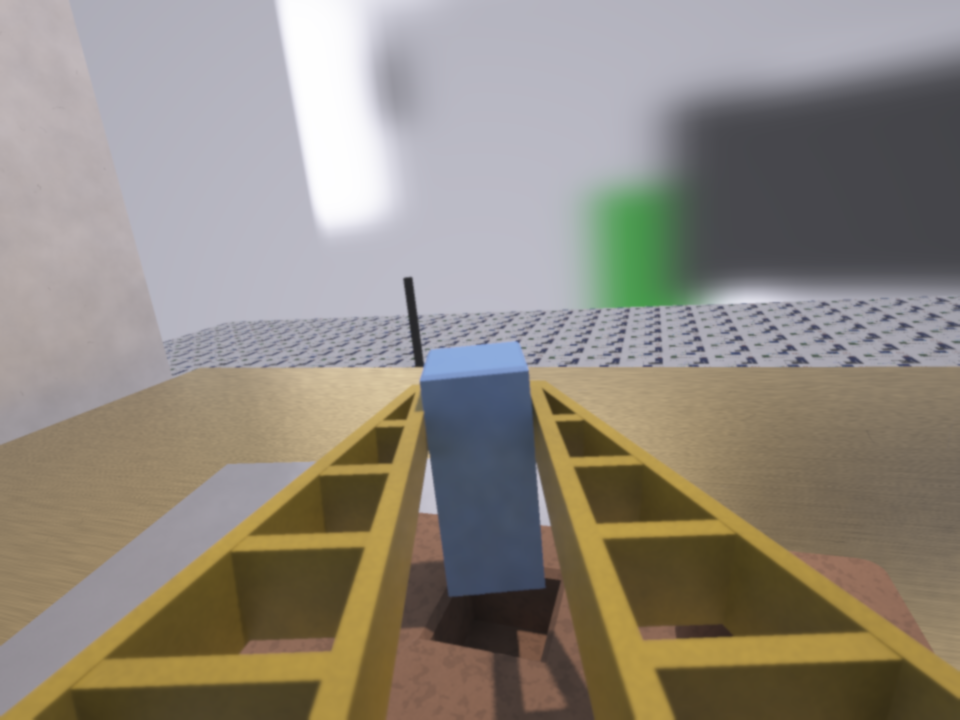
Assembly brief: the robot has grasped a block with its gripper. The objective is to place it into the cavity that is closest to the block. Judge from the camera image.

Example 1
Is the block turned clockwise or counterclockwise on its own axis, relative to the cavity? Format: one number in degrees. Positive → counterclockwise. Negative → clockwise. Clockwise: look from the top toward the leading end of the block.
+19

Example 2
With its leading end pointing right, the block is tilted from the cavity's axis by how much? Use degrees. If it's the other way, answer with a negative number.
0

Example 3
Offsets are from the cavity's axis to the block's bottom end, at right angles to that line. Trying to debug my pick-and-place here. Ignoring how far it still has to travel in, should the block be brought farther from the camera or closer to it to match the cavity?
Closer

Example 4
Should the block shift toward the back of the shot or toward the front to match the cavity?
Toward the front

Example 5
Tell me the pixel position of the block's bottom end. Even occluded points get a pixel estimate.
(495, 563)

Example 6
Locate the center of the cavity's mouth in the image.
(498, 602)

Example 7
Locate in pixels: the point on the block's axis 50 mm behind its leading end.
(477, 392)

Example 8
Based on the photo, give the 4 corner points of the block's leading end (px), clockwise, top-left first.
(455, 542), (531, 535), (541, 588), (453, 596)

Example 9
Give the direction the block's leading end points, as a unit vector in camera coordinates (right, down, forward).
[0.10, 0.96, 0.28]

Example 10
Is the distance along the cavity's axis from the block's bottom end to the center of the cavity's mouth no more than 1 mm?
No

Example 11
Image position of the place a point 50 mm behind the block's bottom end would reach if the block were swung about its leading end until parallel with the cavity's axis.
(477, 392)

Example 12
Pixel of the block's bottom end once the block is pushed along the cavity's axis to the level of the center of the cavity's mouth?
(497, 587)
